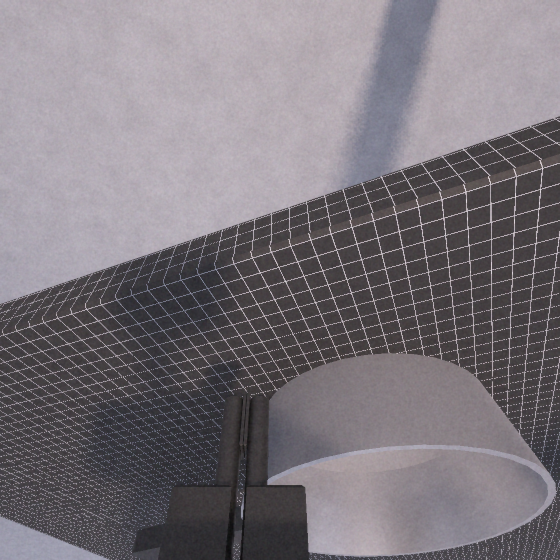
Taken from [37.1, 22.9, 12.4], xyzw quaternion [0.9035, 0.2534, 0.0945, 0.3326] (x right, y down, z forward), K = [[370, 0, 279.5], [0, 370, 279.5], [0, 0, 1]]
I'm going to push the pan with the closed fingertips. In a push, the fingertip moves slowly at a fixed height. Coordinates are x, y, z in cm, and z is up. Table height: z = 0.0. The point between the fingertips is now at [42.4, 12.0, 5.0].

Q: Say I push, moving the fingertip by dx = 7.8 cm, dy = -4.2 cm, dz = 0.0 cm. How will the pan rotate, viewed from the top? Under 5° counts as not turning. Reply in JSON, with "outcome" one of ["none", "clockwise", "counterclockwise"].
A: {"outcome": "none"}
